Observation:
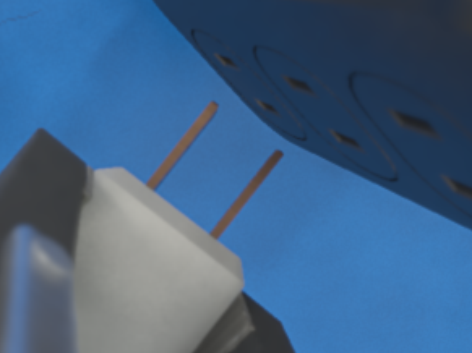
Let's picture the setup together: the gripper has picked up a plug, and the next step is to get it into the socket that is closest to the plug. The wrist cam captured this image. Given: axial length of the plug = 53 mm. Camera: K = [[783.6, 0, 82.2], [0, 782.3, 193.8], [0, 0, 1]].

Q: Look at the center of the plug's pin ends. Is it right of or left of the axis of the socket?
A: Left
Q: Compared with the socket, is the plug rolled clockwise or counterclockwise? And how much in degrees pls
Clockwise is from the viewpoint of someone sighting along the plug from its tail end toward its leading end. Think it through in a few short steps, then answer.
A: Across its leading end, its midline runs from [210, 103] to [281, 156]
Matched to the socket, that would run from [216, 102] to [274, 156]
So it's rolled about 28° counterclockwise
Answer: 28° counterclockwise
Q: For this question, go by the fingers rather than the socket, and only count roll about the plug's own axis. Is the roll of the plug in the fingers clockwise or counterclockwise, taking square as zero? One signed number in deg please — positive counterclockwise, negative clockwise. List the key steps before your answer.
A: Across its leading end, its midline runs from [210, 103] to [281, 156]
Square in the fingers, that would run from [213, 102] to [277, 157]
So it's rolled about 18° counterclockwise
Answer: 18
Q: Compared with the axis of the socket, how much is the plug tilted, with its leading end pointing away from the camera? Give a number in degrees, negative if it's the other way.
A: 5
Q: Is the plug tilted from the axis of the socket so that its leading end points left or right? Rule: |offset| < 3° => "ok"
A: Left
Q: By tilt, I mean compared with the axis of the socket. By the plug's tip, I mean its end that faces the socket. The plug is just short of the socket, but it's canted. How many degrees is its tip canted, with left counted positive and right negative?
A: +6°
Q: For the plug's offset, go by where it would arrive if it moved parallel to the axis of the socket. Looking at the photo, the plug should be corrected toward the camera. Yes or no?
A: Yes
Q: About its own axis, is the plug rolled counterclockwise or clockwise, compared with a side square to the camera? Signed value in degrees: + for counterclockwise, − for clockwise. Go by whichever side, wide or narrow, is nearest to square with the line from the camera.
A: 1
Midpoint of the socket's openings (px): [323, 114]
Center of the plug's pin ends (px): [246, 130]
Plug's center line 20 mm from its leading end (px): [169, 226]
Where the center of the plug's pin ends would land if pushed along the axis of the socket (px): [288, 87]
